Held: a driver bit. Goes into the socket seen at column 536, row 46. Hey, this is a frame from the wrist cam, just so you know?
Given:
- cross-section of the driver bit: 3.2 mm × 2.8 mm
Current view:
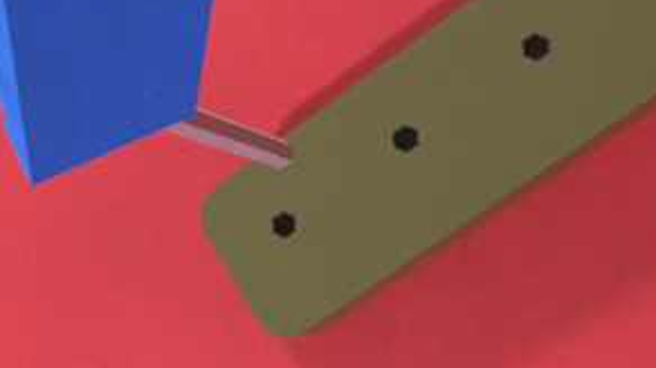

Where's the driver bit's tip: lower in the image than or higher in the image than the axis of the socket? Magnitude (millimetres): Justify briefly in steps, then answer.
Lower end at (281, 154), socket at (536, 46)
Gap along the axis ≈ 42.9 mm
Pushed straight in, it lands at (384, 190)
Its miss has a component of 134.1 px toward the bottom of the picture
Scale that way ≈ 7.41 px/mm
Offset = 134.1 / 7.41 = 18.1 mm
So: 18.1 mm lower
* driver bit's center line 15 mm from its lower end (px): (232, 136)
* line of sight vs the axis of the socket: 14°
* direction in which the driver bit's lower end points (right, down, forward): [0.44, 0.07, 0.90]
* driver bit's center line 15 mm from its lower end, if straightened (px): (232, 136)
